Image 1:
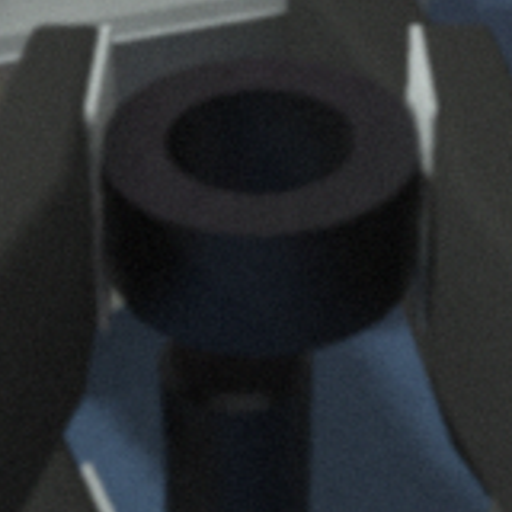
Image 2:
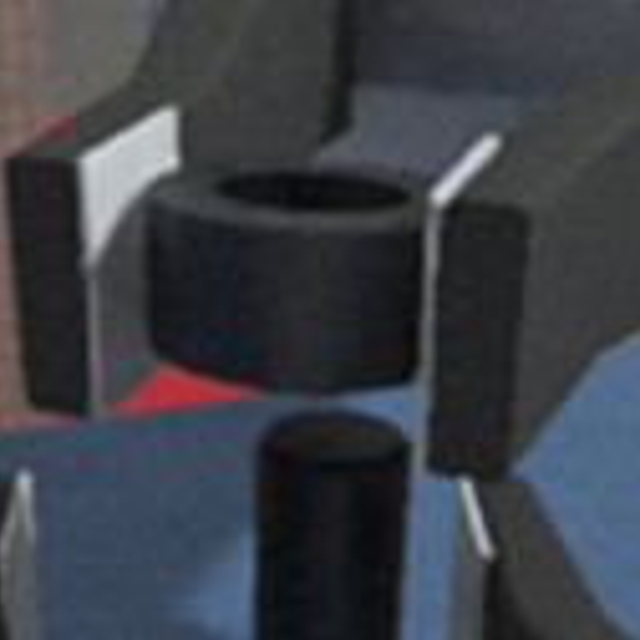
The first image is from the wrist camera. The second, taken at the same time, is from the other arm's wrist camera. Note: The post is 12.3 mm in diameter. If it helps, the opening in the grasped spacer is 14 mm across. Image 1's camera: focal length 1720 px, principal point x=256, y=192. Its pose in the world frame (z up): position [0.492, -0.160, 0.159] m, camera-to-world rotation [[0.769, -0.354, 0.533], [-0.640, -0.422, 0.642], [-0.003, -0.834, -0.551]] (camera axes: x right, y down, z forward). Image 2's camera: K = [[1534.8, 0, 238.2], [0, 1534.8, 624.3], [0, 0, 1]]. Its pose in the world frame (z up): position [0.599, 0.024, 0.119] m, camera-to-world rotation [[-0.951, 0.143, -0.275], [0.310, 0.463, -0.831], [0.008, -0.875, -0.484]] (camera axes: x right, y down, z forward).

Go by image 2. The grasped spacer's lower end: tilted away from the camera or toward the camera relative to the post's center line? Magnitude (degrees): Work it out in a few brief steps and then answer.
If it were straight, the grasped spacer would be seen about 71° from end-on
It's seen about 73° from end-on
Its top leans 73 - 71 = 2° away from the camera, so its lower end points toward the camera
=> Toward, 2°
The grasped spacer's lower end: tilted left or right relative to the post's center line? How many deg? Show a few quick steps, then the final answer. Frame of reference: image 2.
Lower end at x=302, y=343
10 mm back along its center line: x=310, y=206
If it were straight, that would be at x=306, y=207
The difference has a component of 3.6 px right
At about 14.15 px/mm, that's 3.6 / 14.15 = 0.3 mm
Its top leans asin(0.3 / 10) = 2° that way, so its lower end points left
=> Left, 2°
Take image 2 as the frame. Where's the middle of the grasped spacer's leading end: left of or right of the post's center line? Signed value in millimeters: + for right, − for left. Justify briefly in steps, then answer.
Lower end at x=302, y=343, post at x=334, y=433
Gap along the axis ≈ 7.4 mm
Pushed straight on, it lands at x=300, y=437
Its miss has a component of 34.5 px left
Scale that way ≈ 13.1 px/mm
Offset = 34.5 / 13.1 = 2.6 mm
=> -2.6
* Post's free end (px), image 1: x=235, y=351
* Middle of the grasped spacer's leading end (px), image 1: x=262, y=259
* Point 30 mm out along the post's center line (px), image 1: x=231, y=8
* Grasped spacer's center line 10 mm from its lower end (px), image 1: x=260, y=151
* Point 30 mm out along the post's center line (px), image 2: x=351, y=15
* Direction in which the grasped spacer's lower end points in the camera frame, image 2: [-0.04, 0.88, 0.46]
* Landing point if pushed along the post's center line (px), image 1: x=262, y=336
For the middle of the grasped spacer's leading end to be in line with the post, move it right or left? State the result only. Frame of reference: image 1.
Left
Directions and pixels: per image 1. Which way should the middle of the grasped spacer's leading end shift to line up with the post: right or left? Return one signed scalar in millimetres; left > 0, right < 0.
2.1
